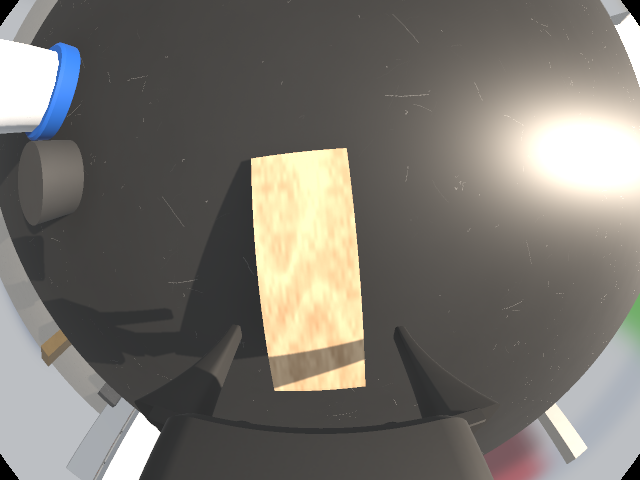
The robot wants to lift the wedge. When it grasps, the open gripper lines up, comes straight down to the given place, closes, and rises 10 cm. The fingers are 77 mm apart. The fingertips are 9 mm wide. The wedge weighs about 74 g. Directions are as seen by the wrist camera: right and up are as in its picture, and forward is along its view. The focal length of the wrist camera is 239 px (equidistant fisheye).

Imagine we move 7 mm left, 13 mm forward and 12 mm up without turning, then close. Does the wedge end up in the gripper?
Yes.

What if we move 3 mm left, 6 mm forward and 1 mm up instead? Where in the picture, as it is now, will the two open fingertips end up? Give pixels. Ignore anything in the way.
(239, 324) and (385, 326)

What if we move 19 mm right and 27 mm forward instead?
(286, 316) and (410, 314)
